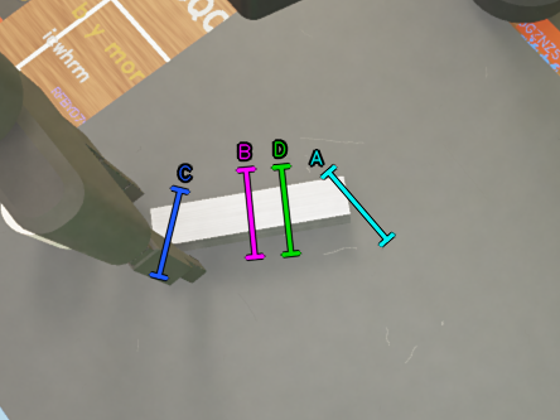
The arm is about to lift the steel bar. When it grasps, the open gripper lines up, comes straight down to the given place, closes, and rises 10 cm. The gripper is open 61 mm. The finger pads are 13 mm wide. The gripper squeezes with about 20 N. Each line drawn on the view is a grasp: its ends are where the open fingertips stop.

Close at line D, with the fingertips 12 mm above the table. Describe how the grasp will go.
It's held firmly, and lifts cleanly.
